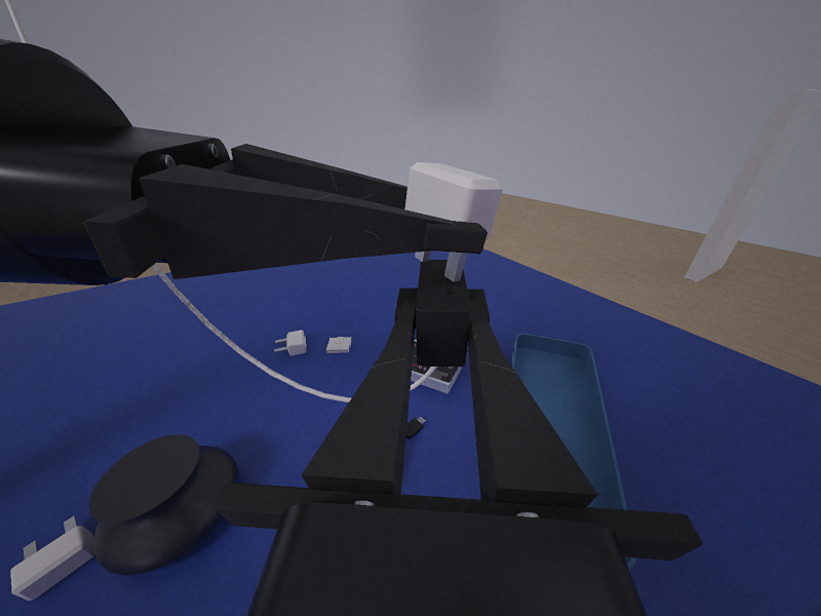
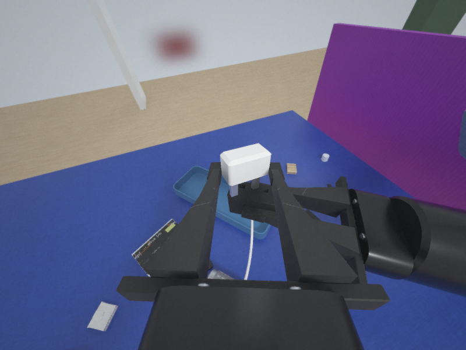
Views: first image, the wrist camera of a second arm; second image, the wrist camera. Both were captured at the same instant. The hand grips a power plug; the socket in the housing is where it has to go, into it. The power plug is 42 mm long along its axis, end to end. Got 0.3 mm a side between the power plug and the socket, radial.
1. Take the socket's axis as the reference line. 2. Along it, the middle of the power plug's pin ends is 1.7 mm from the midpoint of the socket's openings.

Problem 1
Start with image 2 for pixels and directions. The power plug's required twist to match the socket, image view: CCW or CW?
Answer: CW
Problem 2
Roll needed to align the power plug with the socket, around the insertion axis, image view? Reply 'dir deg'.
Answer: cw 40.4
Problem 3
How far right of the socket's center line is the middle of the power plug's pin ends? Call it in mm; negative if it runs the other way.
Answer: -8
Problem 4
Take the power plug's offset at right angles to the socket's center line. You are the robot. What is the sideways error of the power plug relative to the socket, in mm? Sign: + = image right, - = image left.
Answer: -8 mm
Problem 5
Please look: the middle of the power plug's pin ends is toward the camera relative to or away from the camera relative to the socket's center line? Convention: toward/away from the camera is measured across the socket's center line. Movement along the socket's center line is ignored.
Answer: Toward
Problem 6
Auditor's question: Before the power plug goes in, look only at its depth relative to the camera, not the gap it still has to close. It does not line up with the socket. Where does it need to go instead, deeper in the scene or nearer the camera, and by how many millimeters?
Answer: Deeper in the scene, 5 mm
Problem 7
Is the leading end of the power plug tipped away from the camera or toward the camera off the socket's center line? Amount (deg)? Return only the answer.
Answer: 9.1 degrees toward
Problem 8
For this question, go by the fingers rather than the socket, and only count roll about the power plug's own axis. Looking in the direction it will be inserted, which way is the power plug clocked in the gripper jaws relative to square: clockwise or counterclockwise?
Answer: Counterclockwise
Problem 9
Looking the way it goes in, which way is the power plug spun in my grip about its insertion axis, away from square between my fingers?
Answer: Counterclockwise
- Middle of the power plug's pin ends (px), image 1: [436, 268]
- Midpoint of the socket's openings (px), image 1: [451, 278]
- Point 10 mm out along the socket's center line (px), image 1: [452, 257]
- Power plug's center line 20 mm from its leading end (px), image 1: [444, 226]
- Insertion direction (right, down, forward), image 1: [0.02, 0.83, 0.55]
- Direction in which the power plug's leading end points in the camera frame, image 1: [-0.14, 0.82, 0.55]
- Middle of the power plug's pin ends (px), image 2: [244, 191]
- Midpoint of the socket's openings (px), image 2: [253, 188]
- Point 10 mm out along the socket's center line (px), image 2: [253, 181]
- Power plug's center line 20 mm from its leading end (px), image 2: [245, 174]
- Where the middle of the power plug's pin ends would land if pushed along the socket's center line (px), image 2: [244, 192]
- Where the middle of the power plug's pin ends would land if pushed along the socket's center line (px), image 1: [435, 272]
